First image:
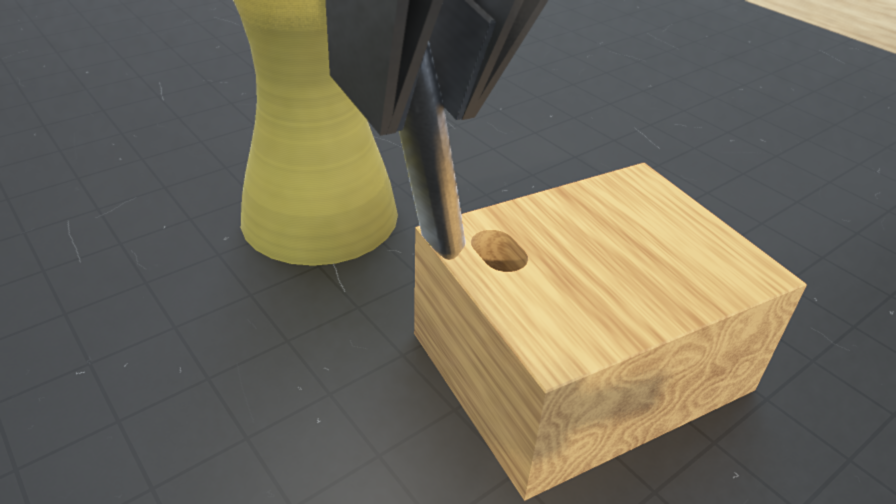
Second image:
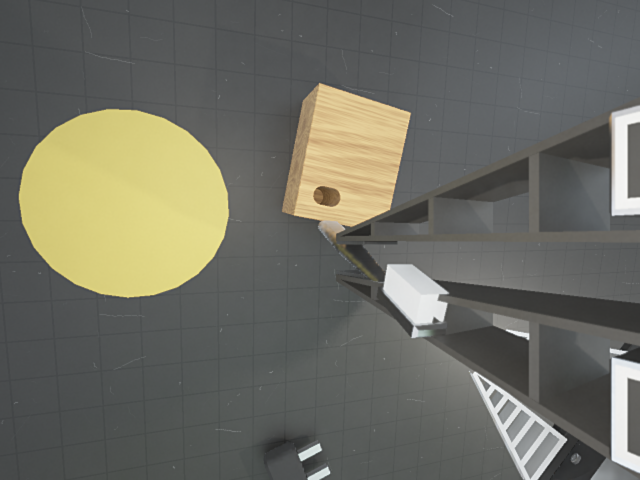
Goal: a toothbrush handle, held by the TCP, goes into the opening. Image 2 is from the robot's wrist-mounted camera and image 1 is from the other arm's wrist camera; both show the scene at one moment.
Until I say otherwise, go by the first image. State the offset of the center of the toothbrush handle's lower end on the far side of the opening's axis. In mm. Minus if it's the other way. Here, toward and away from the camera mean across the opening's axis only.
-9.3

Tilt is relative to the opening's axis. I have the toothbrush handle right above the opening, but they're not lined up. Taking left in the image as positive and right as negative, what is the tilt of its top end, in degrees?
9°

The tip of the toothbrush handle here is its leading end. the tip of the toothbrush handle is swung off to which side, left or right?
right

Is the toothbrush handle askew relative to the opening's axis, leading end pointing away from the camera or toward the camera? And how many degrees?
Away, 7°

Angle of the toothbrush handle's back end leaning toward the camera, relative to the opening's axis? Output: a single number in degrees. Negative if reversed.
7

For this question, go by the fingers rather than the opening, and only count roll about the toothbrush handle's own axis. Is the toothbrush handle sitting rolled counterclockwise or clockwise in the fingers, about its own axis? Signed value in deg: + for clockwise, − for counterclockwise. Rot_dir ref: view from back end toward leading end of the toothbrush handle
0

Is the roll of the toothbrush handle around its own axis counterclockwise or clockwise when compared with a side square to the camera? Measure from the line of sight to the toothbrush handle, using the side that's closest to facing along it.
Counterclockwise

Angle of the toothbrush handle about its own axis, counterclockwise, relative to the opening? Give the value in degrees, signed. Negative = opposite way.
10

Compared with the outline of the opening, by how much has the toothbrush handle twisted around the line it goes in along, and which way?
Anticlockwise, 10°.
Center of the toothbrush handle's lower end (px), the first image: (445,249)
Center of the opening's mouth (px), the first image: (499,250)
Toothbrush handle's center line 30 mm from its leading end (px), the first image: (425,144)
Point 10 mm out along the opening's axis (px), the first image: (502,217)
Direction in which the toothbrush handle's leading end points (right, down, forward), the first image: [0.13, 0.69, 0.71]
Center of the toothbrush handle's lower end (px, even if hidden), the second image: (326,224)
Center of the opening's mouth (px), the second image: (327,196)
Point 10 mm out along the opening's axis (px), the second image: (332,196)
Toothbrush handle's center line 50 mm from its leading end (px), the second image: (358,257)
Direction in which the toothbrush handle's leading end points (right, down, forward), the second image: [-0.26, -0.33, 0.91]
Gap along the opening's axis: 6.4 mm
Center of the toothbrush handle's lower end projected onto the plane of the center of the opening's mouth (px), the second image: (323,223)
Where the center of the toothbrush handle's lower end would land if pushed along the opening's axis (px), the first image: (444,270)
